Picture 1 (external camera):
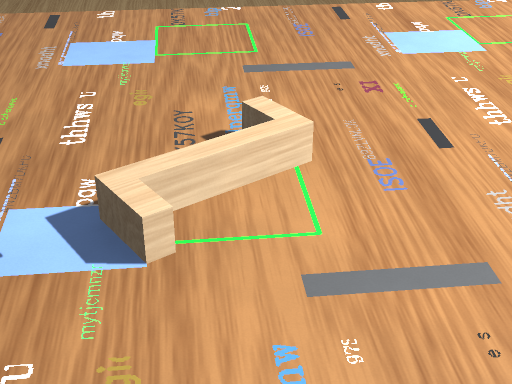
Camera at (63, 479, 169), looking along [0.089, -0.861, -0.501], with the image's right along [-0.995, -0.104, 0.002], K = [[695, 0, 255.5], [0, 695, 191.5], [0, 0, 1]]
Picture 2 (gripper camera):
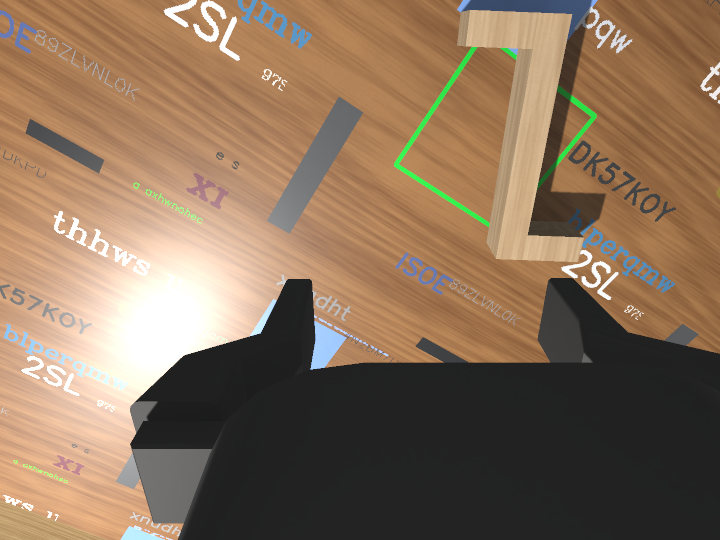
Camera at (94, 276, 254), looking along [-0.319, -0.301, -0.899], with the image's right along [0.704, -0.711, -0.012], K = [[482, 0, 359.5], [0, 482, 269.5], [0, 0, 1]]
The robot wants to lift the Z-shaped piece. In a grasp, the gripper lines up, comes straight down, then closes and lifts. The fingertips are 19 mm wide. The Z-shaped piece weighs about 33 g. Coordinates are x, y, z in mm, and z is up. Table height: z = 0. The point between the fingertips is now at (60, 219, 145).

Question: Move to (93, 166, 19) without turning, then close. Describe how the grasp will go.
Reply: It's held firmly, and lifts cleanly.

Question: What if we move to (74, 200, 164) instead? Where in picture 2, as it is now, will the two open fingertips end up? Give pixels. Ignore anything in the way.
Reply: (408, 364) and (671, 364)

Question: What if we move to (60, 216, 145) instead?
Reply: (321, 318) and (549, 317)

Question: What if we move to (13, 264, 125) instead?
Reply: (105, 280) and (302, 280)

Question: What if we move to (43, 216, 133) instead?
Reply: (289, 329) and (490, 329)
